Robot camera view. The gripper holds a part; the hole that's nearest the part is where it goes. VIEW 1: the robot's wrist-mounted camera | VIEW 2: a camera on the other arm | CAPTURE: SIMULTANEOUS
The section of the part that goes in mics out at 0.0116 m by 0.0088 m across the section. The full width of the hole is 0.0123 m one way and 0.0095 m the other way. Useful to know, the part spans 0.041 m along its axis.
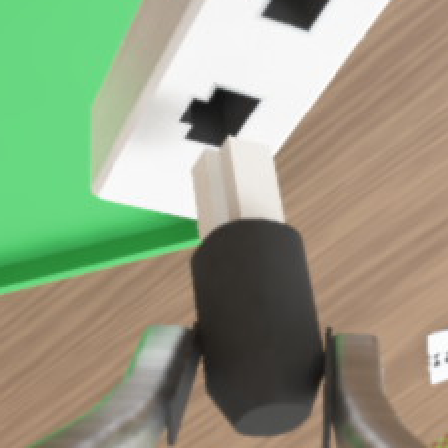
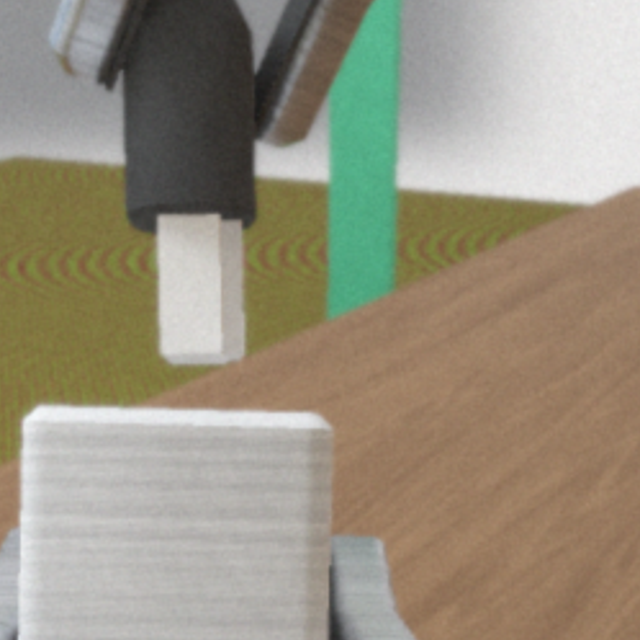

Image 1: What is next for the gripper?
Tilt the part's tail end 3° left, pivoting on its tip. Move the part 0.8 mm left and 0.7 mm to the near side. Then push it straight in.

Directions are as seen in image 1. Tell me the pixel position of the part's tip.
[232, 164]

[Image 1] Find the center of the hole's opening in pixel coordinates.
[222, 119]

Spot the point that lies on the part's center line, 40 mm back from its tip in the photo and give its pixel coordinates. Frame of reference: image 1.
[271, 414]

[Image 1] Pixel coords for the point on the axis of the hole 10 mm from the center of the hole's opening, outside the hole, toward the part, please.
[227, 172]

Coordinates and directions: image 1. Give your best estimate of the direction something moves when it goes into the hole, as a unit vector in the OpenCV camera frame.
[-0.11, -0.87, 0.49]

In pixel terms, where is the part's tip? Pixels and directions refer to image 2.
[194, 359]

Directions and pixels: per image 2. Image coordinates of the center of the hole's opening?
[201, 433]

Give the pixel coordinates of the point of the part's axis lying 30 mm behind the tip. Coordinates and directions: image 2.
[189, 85]

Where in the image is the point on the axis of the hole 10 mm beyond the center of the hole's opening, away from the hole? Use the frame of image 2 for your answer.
[204, 343]

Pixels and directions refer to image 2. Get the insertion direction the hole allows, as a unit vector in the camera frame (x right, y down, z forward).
[-0.03, 1.00, 0.04]

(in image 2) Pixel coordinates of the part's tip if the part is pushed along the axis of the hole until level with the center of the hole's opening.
[192, 433]

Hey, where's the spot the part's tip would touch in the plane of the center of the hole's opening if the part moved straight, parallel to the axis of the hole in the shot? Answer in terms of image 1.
[227, 121]
